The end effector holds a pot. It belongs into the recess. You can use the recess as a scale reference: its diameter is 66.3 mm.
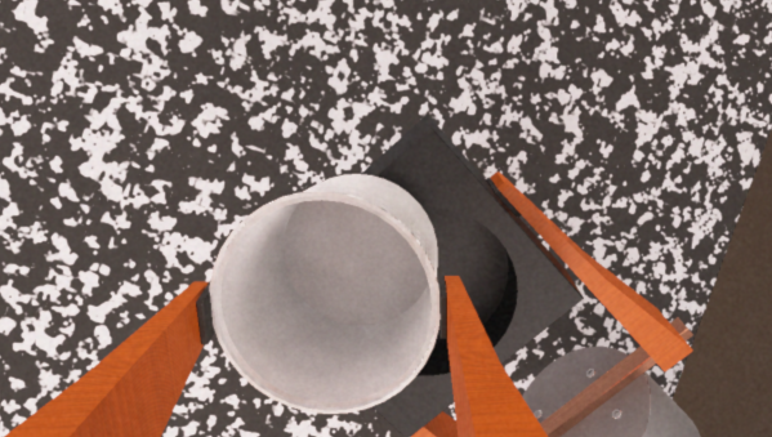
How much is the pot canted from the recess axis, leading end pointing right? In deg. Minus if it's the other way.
6.0
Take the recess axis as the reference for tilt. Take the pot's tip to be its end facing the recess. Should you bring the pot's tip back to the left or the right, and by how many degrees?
The left, 6.0°
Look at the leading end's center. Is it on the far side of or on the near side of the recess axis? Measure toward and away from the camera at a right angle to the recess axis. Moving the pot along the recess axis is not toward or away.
near side
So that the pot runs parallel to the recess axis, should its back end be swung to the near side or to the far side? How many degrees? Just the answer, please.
4.7° to the far side
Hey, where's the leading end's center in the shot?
x=358, y=252
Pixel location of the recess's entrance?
x=427, y=295
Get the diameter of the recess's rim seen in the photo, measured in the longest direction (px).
181
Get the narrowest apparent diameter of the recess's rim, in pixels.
167
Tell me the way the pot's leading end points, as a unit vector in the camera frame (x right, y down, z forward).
[0.05, -0.24, 0.97]
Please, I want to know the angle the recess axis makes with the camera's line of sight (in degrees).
22.8
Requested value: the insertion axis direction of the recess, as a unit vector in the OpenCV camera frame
[-0.05, -0.32, 0.95]
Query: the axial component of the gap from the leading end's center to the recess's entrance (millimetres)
6
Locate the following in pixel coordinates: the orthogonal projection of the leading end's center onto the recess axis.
x=428, y=301
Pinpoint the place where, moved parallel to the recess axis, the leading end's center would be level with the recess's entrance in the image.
x=359, y=247
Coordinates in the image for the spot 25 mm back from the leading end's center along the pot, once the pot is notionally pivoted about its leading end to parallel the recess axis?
x=354, y=278
